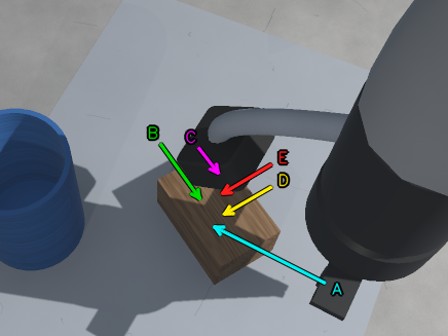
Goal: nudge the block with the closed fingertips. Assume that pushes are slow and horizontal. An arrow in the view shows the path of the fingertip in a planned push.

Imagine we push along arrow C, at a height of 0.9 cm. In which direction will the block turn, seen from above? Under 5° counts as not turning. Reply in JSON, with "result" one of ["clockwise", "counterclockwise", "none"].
{"result": "clockwise"}

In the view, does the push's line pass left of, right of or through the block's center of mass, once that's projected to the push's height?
Right of it

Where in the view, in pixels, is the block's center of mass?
(215, 215)

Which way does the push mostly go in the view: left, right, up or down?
down

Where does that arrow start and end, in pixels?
From (198, 148) to (218, 173)
